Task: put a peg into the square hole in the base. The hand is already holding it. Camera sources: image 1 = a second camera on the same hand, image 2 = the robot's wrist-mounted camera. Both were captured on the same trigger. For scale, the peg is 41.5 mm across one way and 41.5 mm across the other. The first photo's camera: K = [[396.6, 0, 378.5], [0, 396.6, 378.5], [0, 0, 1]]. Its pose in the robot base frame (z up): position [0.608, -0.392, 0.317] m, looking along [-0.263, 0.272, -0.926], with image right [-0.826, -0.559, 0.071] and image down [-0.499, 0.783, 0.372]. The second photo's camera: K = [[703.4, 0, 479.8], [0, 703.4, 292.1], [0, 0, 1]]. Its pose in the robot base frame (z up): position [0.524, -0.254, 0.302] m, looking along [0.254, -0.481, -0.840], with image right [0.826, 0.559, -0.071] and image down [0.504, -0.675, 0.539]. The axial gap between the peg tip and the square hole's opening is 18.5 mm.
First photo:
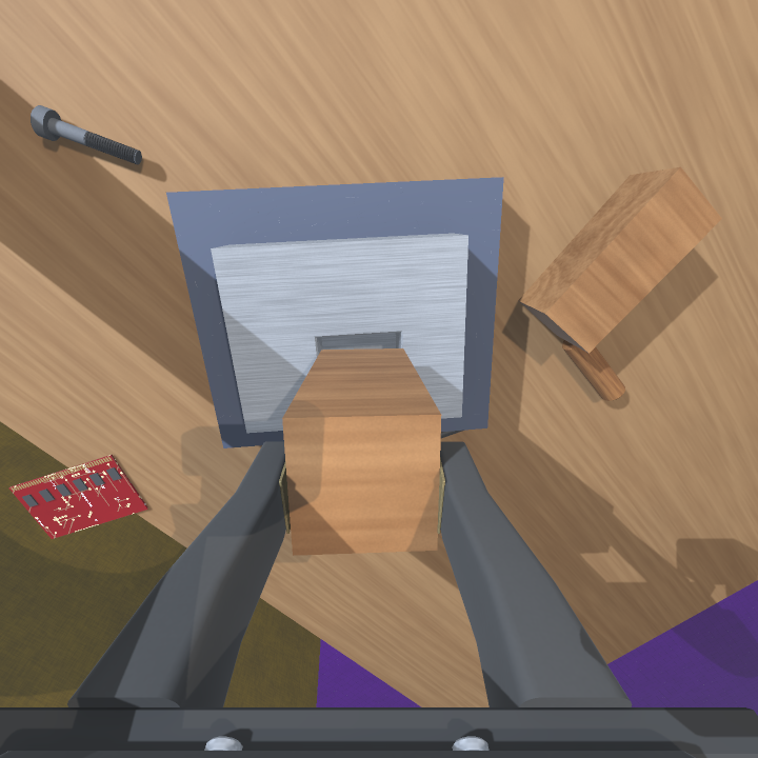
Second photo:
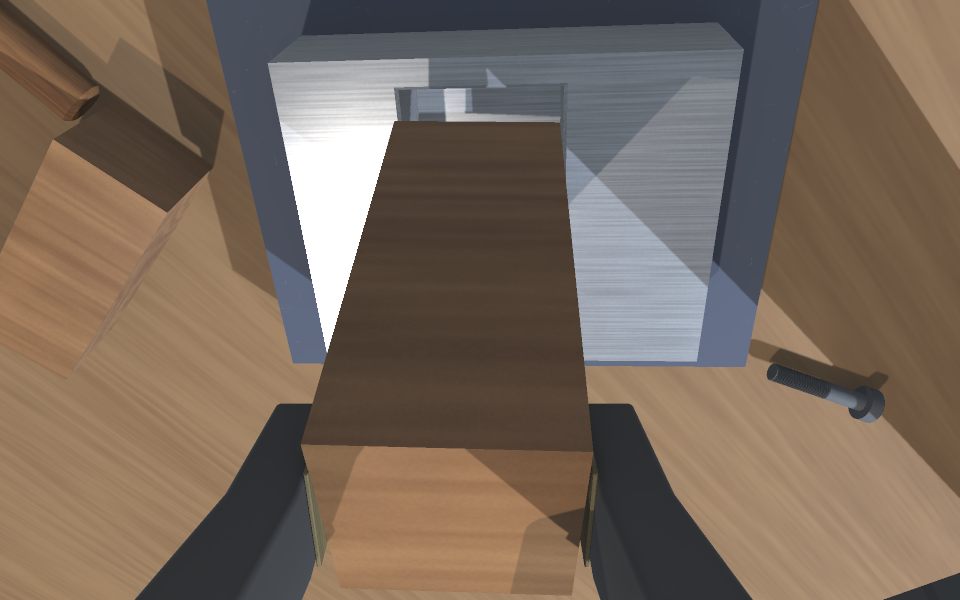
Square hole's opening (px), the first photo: [361, 374]
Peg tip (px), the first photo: [363, 388]
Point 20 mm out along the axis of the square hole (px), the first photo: [362, 388]
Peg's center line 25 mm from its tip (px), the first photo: [363, 403]
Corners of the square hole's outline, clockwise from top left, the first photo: [316, 338], [401, 332], [403, 408], [324, 414]
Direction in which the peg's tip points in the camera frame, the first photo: [-0.04, -0.25, 0.97]
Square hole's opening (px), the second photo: [483, 167]
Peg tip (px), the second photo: [477, 192]
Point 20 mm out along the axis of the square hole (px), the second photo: [478, 196]
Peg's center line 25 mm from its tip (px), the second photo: [473, 247]
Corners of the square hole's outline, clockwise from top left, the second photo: [397, 91], [564, 86], [561, 236], [413, 237]
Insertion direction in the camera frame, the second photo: [0.07, -0.54, 0.84]
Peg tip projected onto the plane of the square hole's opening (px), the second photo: [482, 165]
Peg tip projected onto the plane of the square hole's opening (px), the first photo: [362, 375]
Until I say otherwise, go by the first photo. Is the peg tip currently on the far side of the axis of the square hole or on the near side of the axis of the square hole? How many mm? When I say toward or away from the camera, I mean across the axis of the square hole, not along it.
0.4 mm to the far side
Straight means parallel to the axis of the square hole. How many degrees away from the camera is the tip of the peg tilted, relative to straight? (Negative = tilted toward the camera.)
8°
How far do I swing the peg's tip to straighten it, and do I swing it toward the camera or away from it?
8°, toward the camera
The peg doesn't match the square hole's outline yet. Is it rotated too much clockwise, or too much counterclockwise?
It's rotated too much clockwise.
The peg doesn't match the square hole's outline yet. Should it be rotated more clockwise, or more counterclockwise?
It should be rotated more counterclockwise.
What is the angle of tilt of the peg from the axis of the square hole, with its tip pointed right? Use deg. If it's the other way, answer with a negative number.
1
